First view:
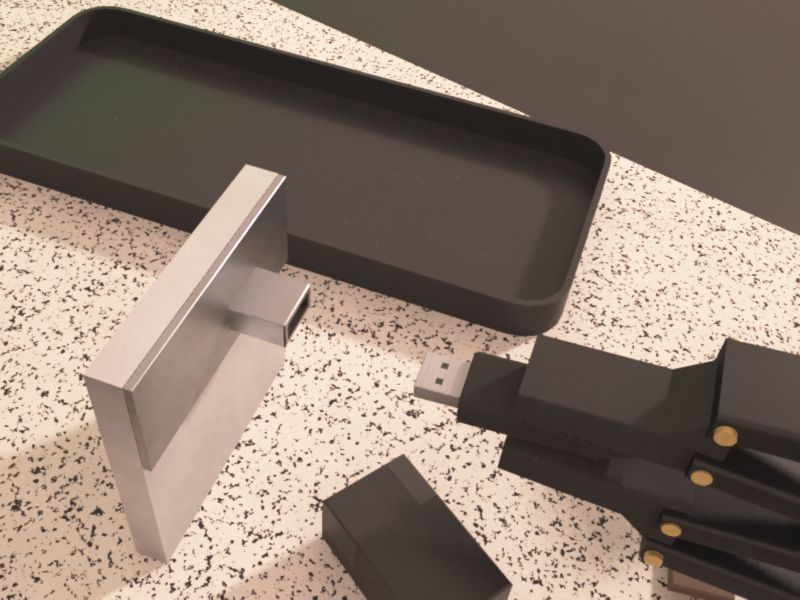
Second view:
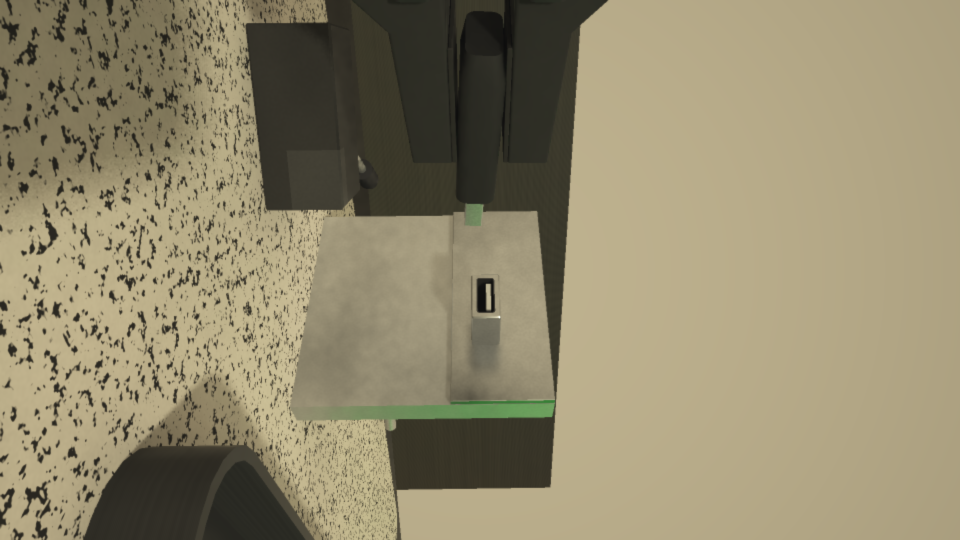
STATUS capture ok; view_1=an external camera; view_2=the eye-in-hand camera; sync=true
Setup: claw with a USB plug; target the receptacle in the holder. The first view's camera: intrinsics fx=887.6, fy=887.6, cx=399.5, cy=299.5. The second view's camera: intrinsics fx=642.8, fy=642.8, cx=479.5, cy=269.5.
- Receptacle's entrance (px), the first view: (298, 315)
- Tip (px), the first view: (419, 373)
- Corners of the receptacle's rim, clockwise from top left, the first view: (307, 292), (307, 305), (288, 338), (288, 325)
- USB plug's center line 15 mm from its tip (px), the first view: (477, 388)
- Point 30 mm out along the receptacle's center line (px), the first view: (407, 350)
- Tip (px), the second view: (473, 209)
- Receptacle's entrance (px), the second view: (485, 295)
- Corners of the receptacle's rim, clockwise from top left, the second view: (477, 279), (493, 278), (494, 311), (477, 312)
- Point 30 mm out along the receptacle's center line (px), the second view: (486, 229)
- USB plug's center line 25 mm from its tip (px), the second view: (477, 138)
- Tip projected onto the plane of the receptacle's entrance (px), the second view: (474, 286)
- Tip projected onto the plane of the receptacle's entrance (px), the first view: (293, 332)
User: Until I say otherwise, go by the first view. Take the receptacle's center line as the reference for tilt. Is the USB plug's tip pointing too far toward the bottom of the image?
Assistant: Yes
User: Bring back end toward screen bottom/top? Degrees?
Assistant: Toward screen bottom, 3°
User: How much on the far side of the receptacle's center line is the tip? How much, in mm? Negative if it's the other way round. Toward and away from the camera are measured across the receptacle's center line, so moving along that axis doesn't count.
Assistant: 0.7
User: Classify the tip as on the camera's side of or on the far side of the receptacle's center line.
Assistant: Far side
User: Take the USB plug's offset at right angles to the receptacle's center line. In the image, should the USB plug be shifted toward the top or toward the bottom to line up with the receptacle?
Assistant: Toward the top
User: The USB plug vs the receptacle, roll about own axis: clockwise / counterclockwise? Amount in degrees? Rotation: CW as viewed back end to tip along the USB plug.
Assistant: 1° clockwise
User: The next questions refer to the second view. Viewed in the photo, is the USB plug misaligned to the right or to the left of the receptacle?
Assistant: Left
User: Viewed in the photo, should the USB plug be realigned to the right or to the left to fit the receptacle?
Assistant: Right
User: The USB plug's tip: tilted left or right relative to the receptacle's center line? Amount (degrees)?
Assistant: 3° left
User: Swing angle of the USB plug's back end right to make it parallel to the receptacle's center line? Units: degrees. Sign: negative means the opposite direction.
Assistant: -3
